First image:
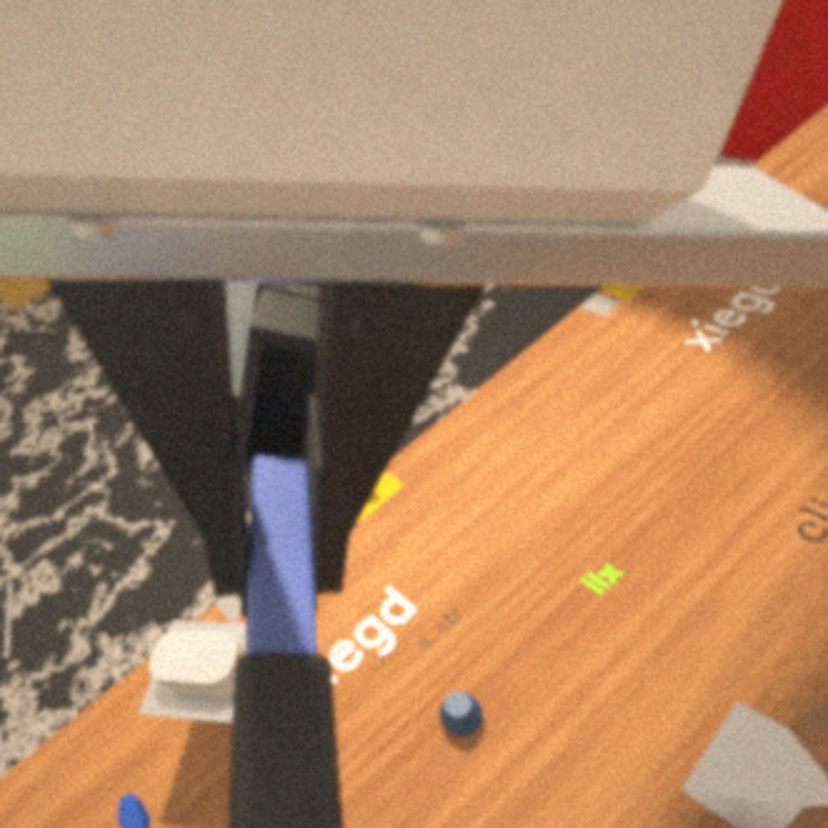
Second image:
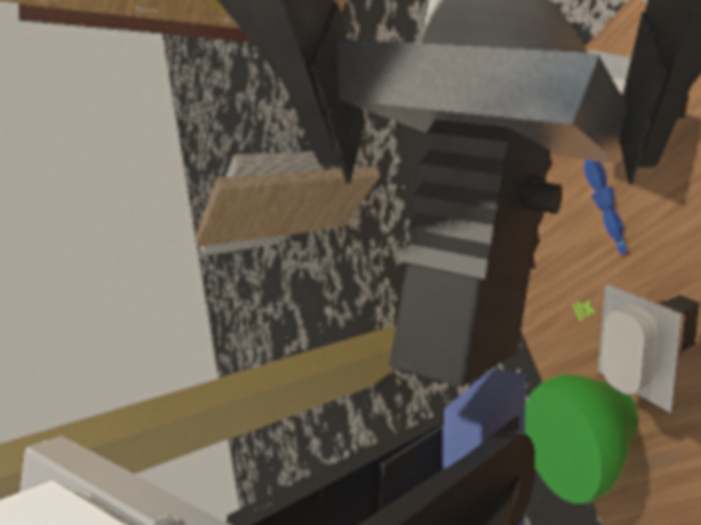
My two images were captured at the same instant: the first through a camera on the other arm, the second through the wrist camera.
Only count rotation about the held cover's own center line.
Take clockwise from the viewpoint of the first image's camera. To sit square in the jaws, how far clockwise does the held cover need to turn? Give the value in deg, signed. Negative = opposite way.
22
